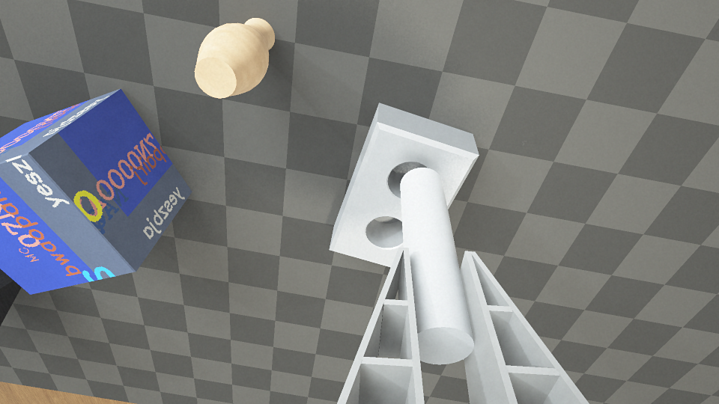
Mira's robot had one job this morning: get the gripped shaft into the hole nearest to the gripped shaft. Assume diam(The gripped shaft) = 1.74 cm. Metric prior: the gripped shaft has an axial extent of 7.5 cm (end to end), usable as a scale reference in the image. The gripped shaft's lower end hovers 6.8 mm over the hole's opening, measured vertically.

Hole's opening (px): (410, 182)
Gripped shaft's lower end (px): (421, 185)
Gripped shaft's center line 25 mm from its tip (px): (426, 224)
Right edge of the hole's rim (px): (434, 181)
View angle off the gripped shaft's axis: 35.5°
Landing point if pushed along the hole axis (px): (420, 176)
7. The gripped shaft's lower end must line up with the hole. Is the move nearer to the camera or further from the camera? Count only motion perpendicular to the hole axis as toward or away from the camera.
Further
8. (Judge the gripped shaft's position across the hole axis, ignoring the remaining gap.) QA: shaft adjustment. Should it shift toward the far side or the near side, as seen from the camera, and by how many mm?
Far side, 3 mm
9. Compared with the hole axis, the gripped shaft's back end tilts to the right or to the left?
Right
